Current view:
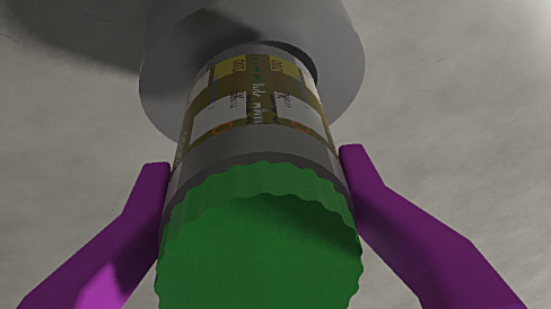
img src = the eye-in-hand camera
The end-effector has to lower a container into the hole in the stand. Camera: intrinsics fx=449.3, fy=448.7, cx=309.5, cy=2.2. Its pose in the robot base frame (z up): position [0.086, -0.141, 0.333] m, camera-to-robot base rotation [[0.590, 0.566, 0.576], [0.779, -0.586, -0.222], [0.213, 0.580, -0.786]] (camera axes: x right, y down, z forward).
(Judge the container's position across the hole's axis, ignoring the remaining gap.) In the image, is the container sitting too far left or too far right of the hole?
Left

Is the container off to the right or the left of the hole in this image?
The left

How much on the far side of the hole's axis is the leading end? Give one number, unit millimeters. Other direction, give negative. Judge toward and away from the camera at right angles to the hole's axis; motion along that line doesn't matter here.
-4.8

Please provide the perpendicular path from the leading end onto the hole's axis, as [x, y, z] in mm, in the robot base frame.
[5.5, -0.4, 0.0]

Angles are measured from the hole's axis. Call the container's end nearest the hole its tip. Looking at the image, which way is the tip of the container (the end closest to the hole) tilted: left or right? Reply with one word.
right

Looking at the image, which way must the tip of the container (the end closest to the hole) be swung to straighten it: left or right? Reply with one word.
left

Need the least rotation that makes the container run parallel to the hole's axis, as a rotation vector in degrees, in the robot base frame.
[8, 17, 0]

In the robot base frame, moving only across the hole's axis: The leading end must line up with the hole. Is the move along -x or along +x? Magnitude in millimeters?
5.5 mm +x

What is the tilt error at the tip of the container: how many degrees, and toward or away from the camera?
19° away from the camera

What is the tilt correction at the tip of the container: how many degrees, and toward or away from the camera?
19° toward the camera

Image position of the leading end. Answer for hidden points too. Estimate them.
[253, 101]

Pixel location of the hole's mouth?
[257, 87]

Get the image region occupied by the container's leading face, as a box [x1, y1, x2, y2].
[193, 47, 311, 151]

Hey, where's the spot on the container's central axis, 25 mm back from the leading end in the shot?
[255, 133]

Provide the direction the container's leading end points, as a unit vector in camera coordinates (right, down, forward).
[-0.14, -0.30, 0.94]

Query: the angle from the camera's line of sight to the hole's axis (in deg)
47

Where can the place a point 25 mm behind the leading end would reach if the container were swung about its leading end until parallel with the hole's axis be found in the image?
[260, 148]

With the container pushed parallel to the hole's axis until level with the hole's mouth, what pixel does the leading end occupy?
[250, 81]
